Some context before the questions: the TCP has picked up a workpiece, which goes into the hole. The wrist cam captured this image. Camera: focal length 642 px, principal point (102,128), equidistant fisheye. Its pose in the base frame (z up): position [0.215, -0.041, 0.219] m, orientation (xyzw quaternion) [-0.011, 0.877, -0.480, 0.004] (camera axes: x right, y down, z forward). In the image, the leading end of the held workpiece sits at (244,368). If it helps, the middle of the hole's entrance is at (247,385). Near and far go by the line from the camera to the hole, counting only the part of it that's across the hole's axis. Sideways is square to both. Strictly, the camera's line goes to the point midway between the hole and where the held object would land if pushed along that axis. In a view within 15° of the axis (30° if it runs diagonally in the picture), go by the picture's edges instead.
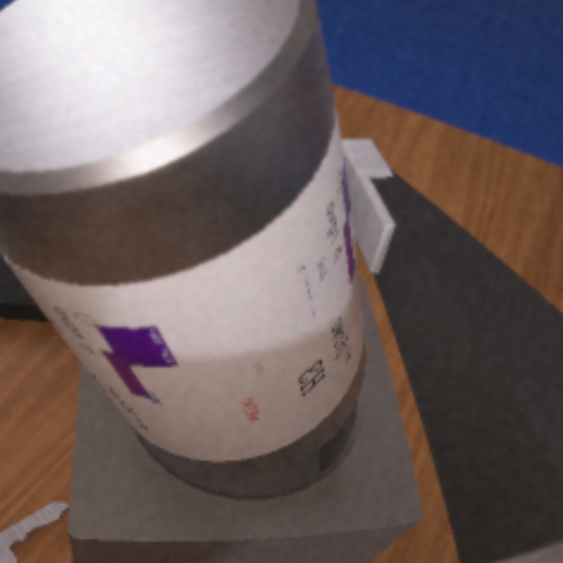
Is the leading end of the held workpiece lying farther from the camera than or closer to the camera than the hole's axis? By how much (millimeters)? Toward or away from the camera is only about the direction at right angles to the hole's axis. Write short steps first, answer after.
Leading end at (244,368), hole at (247,385)
Gap along the axis ≈ 13.0 mm
Pushed straight in, it lands at (236,392)
Its miss has a component of 10.4 px closer to the camera
Scale that way ≈ 3.0 px/mm
Offset = 10.4 / 3.0 = 3.5 mm
=> 3.5 mm closer
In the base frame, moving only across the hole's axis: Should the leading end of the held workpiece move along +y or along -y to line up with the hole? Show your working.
Move right ≈ 2.4 mm, along [-0.93, 0.37, -0.02]
Move farther from the camera ≈ 3.5 mm, along [-0.38, -0.92, 0.07]
y: 2.4 × 0.37 + 3.5 × -0.92 = -2.3 mm
=> -y
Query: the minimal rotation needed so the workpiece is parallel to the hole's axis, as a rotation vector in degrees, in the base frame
[1, -21, 1]
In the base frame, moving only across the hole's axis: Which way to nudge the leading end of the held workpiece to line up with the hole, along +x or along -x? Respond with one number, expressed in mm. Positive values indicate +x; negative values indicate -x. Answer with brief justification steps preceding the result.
Move right ≈ 2.4 mm, along [-0.93, 0.37, -0.02]
Move farther from the camera ≈ 3.5 mm, along [-0.38, -0.92, 0.07]
x: 2.4 × -0.93 + 3.5 × -0.38 = -3.6 mm
=> -3.6
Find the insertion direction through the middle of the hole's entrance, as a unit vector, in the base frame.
[0.00, -0.07, -1.00]
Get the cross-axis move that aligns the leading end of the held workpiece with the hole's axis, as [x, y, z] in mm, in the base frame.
[-3.5, -2.3, 0.2]
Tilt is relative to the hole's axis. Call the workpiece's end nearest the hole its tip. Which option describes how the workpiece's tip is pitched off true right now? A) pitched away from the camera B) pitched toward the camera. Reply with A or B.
A
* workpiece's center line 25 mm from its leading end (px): (223,318)
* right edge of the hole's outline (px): (357,415)
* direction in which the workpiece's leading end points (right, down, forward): [0.35, 0.74, 0.57]
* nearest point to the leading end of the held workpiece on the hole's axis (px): (255,360)
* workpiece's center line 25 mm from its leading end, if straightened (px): (261,311)
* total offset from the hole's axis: 4.2 mm
